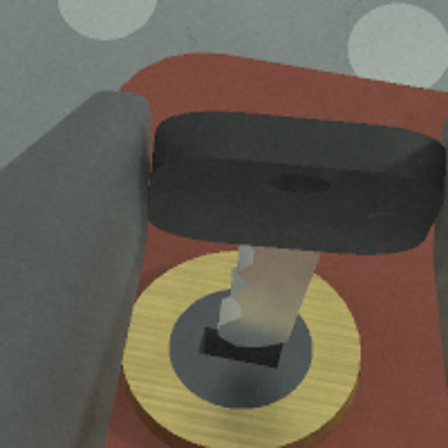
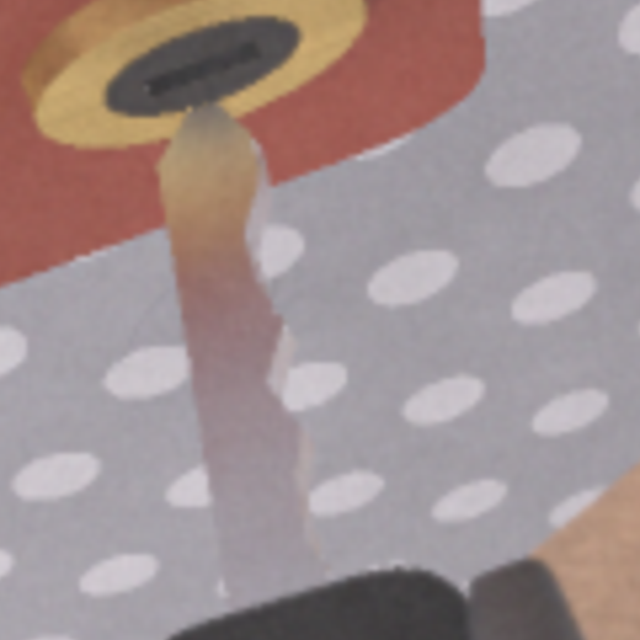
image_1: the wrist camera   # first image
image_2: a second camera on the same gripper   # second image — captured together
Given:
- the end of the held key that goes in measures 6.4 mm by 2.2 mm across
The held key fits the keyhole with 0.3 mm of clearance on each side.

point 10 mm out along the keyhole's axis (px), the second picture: [258, 221]
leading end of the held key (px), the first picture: [247, 333]
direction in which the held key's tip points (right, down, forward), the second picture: [-0.16, -0.85, 0.51]
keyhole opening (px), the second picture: [202, 67]
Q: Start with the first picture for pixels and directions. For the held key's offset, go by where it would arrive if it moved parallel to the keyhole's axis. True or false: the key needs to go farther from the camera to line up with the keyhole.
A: True
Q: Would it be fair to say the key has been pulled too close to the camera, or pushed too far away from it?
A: pulled
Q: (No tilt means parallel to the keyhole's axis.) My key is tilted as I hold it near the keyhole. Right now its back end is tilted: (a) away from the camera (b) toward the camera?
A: b
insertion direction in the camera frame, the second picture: [-0.34, -0.92, 0.19]
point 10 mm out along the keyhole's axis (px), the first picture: [242, 278]
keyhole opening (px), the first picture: [240, 347]
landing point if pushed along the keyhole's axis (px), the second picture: [190, 68]
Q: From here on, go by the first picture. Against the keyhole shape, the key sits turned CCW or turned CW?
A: CCW
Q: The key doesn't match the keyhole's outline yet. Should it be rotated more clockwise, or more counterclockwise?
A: It should be rotated more clockwise.
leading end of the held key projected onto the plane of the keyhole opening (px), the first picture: [246, 355]
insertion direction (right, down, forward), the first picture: [0.00, 0.68, 0.73]
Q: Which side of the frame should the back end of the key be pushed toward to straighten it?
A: Left
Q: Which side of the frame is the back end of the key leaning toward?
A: Right
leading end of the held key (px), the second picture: [208, 117]
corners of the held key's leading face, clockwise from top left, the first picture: [237, 320], [259, 322], [257, 347], [235, 345]
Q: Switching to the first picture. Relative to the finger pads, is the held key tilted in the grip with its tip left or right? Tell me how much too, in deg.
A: 4° left
